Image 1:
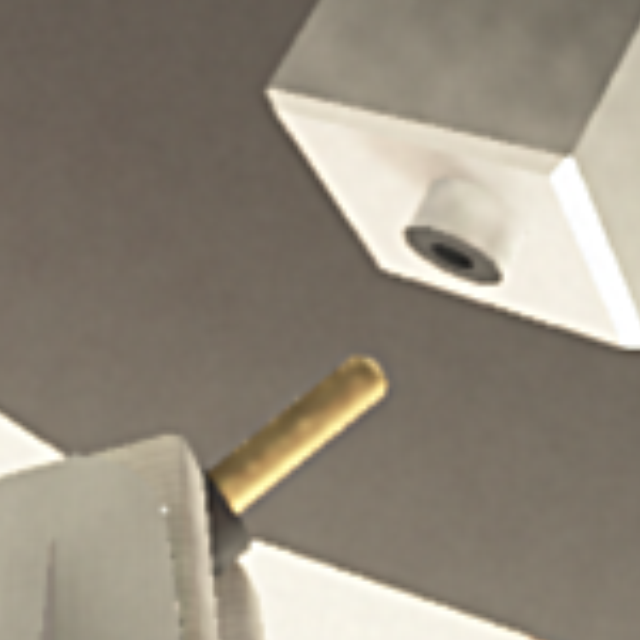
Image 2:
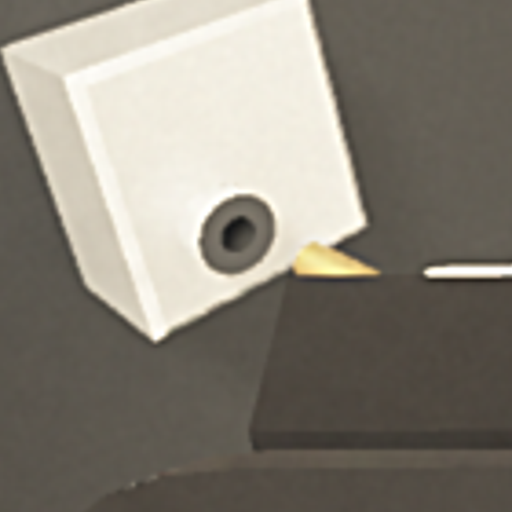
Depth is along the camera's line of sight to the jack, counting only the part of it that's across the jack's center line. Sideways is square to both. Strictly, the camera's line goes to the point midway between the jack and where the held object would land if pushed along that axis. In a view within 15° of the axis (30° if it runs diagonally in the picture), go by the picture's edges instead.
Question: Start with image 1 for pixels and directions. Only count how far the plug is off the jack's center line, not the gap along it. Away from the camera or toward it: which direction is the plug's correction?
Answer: Toward the camera.

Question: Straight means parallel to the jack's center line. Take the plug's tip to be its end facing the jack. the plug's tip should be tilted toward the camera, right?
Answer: yes

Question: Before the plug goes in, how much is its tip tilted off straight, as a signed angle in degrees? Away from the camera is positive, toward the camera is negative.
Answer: +8°

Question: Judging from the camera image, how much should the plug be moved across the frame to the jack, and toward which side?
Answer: 1.2 mm toward the right

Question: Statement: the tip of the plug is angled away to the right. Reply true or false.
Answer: true

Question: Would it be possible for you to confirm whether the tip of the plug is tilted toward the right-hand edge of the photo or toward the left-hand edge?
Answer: It is tilted toward the right-hand edge.
